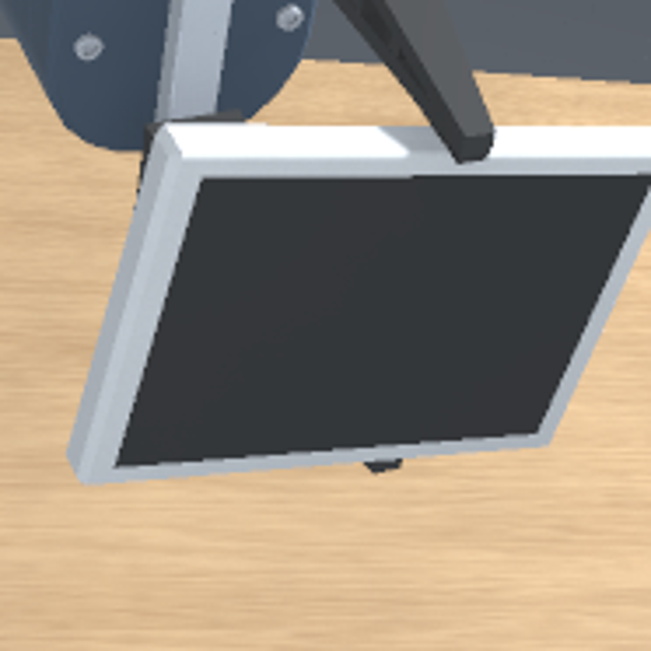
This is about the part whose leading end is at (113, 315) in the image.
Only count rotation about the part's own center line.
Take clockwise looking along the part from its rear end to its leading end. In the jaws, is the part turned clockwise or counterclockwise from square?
Clockwise
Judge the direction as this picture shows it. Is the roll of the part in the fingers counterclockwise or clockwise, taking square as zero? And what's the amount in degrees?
Counterclockwise, 5°
